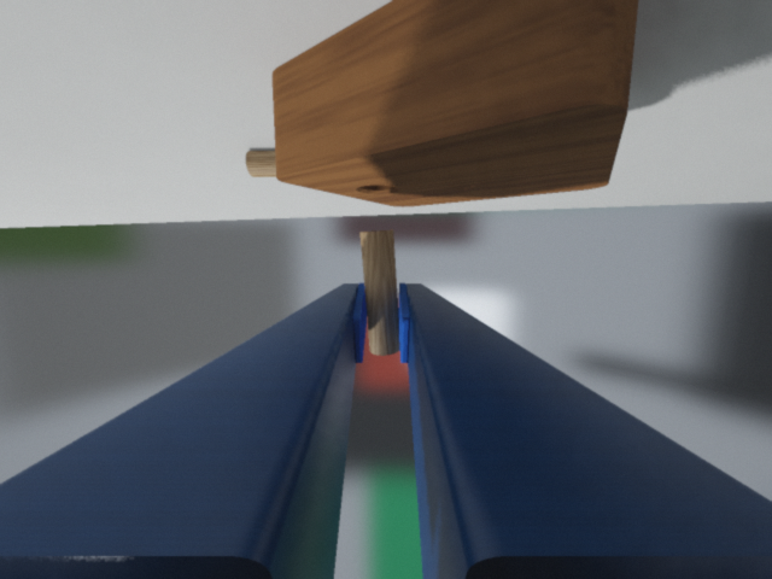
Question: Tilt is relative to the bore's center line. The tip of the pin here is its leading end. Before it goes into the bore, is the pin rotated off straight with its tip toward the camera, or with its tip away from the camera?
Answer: It's rotated with its tip toward the camera.
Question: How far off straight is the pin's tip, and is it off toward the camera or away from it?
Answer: 4°, toward the camera
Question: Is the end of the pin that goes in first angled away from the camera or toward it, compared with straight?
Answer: toward
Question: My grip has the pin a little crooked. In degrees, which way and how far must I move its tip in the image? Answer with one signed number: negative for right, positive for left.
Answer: -4°
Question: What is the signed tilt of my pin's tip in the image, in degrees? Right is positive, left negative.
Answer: -4°
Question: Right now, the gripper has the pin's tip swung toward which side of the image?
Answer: Left
